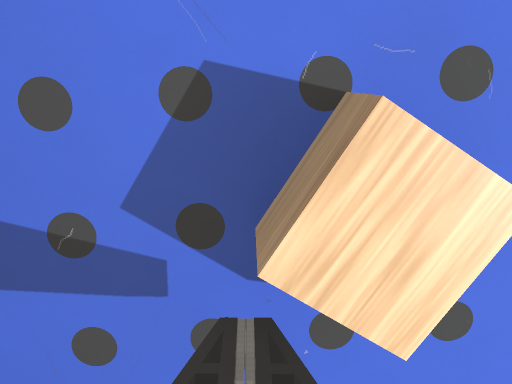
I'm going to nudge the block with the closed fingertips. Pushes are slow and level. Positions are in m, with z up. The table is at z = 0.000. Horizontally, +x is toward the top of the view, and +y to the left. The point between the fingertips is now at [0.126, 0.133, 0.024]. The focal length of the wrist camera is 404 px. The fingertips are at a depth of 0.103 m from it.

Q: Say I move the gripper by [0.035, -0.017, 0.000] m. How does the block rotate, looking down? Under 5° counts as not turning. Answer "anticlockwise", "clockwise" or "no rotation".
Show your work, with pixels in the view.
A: The push goes from [245, 338] to [317, 207].
In the view, it goes mostly up.
The center of mass is at [374, 217]. Projected to the push's height, it's at [385, 229].
The push's line passes left of the center of mass.
Pushing up, left of the center of mass, turns it clockwise.
Answer: clockwise
